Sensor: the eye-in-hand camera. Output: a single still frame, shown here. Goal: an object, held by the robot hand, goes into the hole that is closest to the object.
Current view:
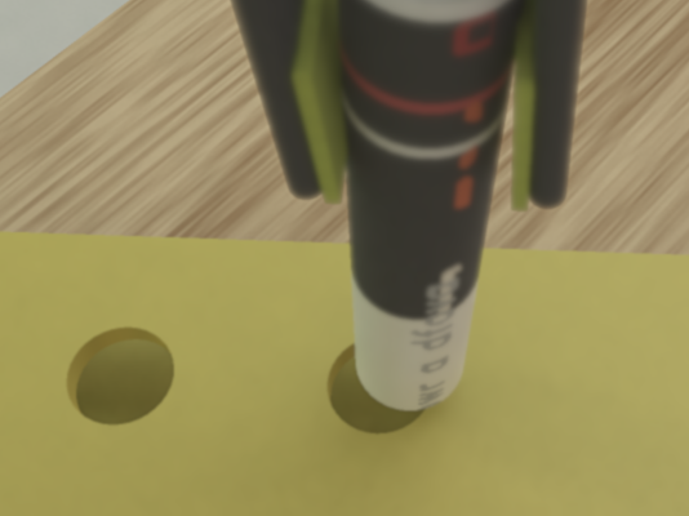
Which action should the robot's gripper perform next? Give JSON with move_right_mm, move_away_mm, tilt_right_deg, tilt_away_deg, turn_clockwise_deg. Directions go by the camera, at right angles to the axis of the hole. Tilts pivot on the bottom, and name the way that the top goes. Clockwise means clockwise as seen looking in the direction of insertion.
{"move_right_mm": -5.1, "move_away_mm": -0.2, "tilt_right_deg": -4, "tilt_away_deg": 1, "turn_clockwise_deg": 0}
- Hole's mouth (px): (380, 383)
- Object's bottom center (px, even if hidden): (409, 362)
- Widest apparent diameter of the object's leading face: 95 px
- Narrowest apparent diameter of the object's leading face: 87 px
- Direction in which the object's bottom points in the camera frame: [-0.09, 0.43, 0.90]
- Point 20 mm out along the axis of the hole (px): (370, 330)
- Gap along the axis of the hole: 6.1 mm
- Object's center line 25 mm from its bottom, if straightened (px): (400, 288)
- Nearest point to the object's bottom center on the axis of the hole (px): (377, 368)
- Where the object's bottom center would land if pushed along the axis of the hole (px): (411, 377)
